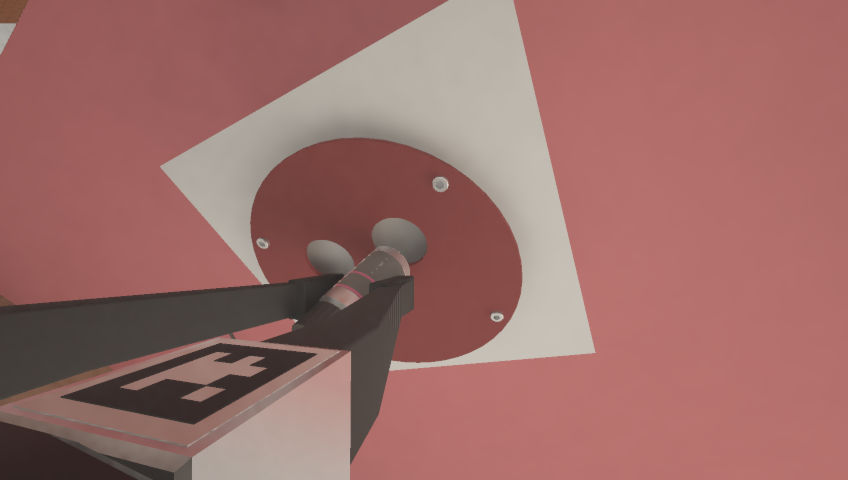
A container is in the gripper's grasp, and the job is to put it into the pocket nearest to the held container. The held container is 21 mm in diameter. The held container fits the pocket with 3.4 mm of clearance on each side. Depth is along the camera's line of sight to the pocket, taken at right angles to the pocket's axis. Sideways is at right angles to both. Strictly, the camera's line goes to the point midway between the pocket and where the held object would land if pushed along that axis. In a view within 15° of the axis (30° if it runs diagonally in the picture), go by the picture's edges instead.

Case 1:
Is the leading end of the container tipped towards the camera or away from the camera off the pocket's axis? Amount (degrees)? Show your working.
Leading end at (393, 262)
20 mm back along its center line: (367, 288)
If it were straight, that would be at (380, 291)
The difference has a component of 4.0 px away from the camera
At about 1.6 px/mm, that's 4.0 / 1.6 = 2.5 mm
Its back end leans asin(2.5 / 20) = 7° that way, so its leading end points towards the camera
Answer: 7° towards

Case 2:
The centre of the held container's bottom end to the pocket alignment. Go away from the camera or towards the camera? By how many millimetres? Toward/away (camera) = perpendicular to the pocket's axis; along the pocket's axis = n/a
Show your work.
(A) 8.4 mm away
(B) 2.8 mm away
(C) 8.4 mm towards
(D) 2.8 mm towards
Leading end at (393, 262), pocket at (398, 243)
Gap along the axis ≈ 4.2 mm
Pushed straight in, it lands at (395, 257)
Its miss has a component of 13.6 px away from the camera
Scale that way ≈ 1.61 px/mm
Offset = 13.6 / 1.61 = 8.4 mm
Answer: C

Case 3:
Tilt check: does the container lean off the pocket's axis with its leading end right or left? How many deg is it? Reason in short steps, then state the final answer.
Leading end at (393, 262)
20 mm back along its center line: (367, 288)
If it were straight, that would be at (380, 291)
The difference has a component of 12.5 px left
At about 2.35 px/mm, that's 12.5 / 2.35 = 5.3 mm
Its back end leans asin(5.3 / 20) = 15° that way, so its leading end points right
Answer: 15° right
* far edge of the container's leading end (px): (389, 272)
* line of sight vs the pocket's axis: 38°
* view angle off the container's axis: 51°
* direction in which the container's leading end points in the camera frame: [0.47, -0.51, 0.72]
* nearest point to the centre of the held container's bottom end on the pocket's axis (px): (396, 248)
